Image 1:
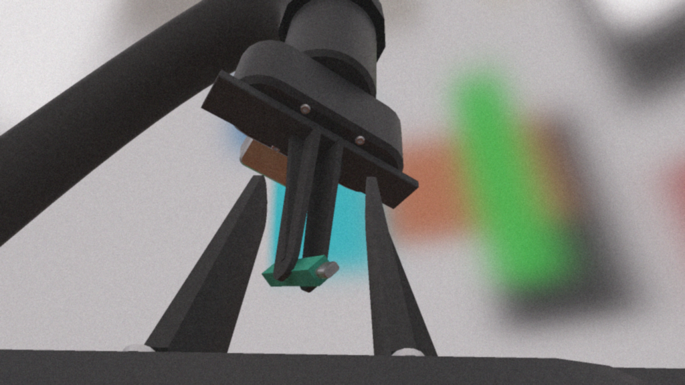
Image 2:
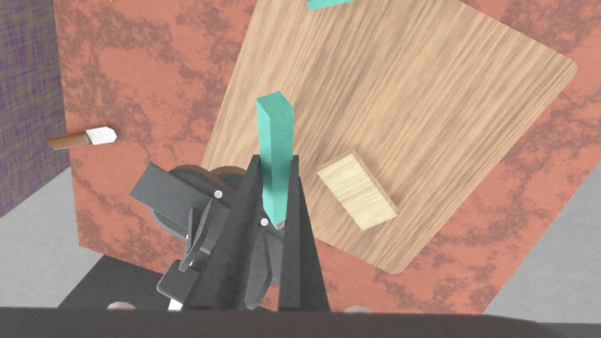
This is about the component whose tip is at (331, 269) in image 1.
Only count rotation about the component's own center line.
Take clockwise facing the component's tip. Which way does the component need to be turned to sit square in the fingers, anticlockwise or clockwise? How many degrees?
31 degrees anticlockwise
